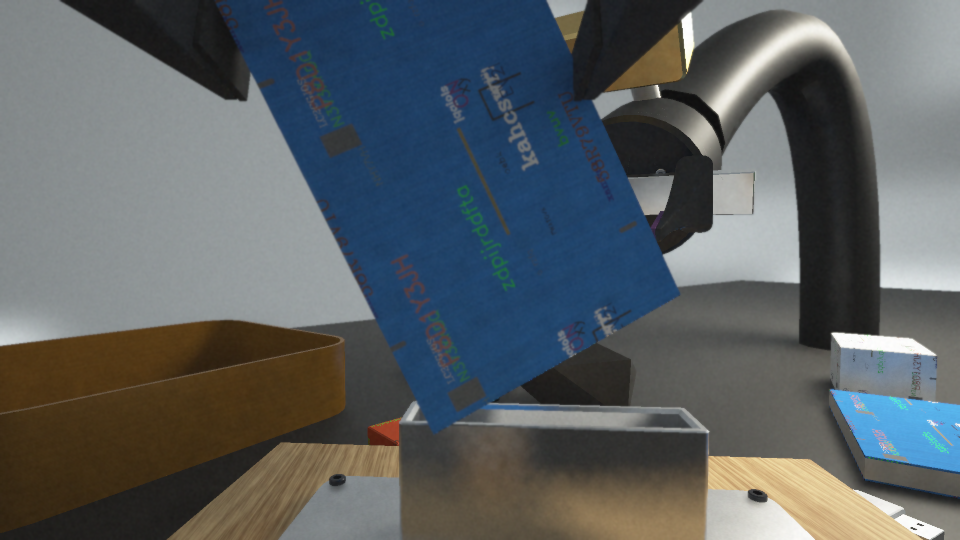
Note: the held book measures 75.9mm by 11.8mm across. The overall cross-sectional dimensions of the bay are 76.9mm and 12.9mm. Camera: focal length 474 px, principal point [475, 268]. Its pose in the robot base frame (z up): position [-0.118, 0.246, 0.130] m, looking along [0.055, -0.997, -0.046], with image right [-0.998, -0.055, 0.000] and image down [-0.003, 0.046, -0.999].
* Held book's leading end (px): [556, 357]
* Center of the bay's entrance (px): [547, 414]
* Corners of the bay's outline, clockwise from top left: [419, 403], [678, 410], [695, 427], [410, 419]
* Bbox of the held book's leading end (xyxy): [428, 293, 681, 435]
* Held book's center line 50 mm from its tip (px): [476, 190]
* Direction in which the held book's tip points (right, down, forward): [0.44, 0.90, 0.07]
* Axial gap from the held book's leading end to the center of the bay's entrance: 18 mm
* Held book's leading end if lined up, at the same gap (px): [548, 352]
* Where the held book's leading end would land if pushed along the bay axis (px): [555, 422]
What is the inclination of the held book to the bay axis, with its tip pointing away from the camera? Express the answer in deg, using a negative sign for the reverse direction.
+6
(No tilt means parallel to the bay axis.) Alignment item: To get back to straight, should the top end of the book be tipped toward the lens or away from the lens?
The top end should be tipped 6° away from the lens.
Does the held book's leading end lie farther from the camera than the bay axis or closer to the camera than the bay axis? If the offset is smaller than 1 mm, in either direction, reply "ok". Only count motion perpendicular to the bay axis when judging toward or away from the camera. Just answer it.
Closer
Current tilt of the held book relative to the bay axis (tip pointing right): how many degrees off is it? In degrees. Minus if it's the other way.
+25
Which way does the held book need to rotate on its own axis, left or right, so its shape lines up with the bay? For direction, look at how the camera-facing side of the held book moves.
Left
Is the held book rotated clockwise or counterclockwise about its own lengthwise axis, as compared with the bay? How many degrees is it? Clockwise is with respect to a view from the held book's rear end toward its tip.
Counterclockwise, 17°
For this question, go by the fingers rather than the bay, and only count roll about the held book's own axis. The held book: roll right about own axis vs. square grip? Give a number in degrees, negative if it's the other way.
+13
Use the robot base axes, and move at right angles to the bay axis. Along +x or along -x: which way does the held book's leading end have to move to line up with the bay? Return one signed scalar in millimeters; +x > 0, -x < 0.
+2
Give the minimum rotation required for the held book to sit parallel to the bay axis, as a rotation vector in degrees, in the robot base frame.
[3, -26, 0]
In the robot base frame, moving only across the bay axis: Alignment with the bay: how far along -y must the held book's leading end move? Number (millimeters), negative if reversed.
+6
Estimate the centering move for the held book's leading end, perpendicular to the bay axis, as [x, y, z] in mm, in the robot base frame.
[1.6, -5.9, 0.0]
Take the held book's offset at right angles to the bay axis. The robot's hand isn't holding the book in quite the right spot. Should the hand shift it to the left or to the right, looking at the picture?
It should shift it to the left.
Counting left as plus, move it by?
2 mm
